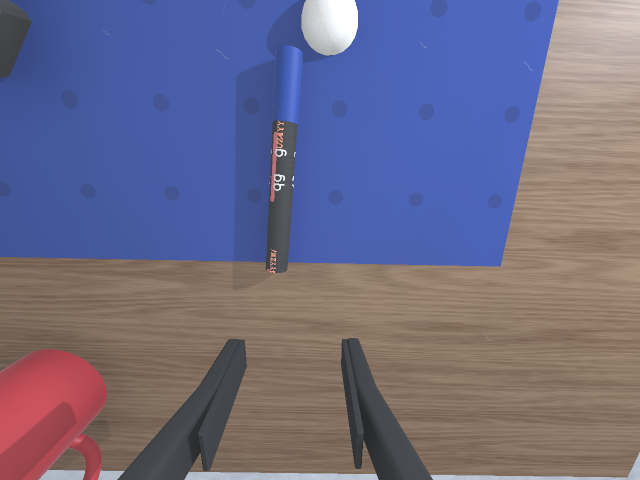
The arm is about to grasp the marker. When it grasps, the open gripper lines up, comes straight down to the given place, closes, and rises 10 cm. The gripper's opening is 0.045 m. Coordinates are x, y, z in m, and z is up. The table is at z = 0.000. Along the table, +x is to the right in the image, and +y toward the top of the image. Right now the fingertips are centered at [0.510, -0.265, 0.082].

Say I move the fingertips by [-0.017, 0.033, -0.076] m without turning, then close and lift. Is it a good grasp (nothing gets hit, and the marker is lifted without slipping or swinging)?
Yes.

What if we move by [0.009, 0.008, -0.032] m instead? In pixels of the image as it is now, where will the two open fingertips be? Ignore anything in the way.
[275, 303] and [351, 303]
